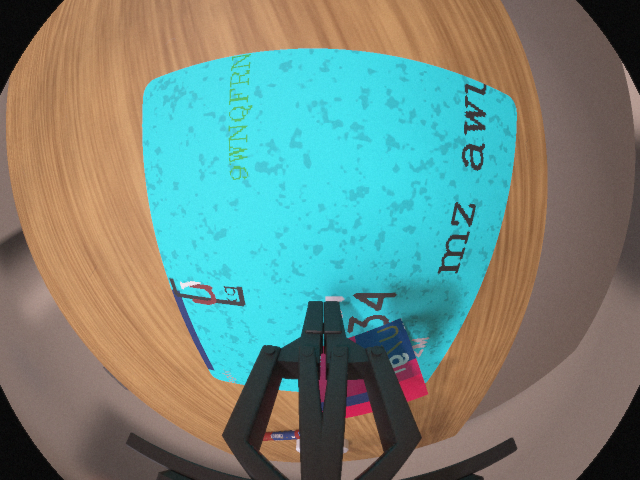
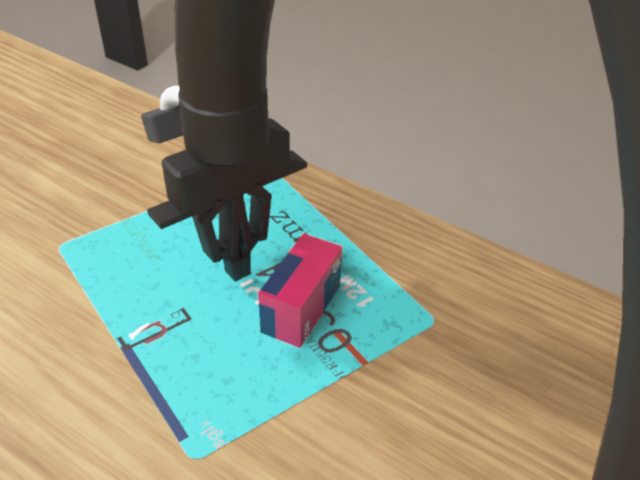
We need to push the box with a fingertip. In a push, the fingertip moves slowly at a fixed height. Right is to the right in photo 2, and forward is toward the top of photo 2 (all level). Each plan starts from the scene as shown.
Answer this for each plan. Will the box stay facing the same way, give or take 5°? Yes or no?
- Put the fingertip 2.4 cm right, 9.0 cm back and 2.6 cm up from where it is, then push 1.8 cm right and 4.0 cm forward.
Yes
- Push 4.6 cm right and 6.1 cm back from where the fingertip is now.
No
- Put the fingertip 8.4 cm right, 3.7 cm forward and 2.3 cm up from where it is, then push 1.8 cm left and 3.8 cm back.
Yes
